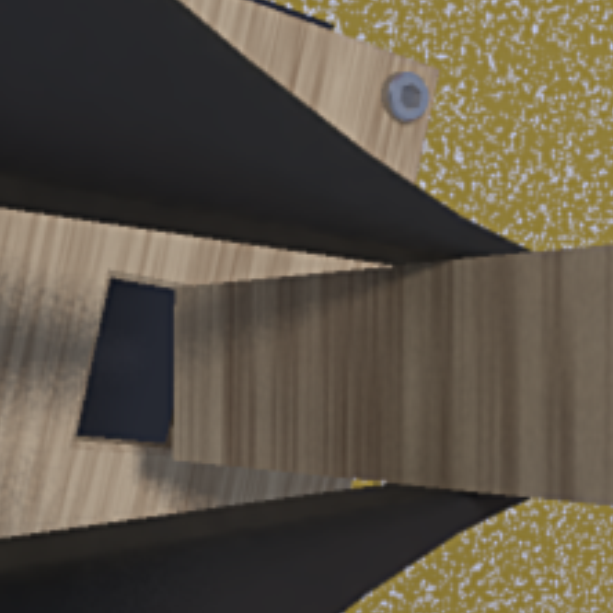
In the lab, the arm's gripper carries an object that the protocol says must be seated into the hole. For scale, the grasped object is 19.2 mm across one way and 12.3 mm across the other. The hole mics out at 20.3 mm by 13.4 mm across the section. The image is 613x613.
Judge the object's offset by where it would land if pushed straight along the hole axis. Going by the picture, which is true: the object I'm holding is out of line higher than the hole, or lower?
higher
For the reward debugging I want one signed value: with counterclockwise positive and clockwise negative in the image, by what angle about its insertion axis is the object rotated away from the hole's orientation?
7.4°
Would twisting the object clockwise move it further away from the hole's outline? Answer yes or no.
No
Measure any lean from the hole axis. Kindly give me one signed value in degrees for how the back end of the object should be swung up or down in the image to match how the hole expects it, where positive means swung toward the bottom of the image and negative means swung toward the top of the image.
+7.3°
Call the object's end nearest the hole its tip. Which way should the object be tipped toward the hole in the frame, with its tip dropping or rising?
rising
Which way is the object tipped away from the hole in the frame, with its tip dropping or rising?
dropping
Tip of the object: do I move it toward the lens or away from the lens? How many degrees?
Toward the lens, 7.4°
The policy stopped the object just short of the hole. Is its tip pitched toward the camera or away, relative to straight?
Its tip is pitched away from the camera.
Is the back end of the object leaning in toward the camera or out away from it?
toward
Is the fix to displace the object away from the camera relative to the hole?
Yes
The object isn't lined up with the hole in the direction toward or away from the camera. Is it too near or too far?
Too near
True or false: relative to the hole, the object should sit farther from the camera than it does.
True
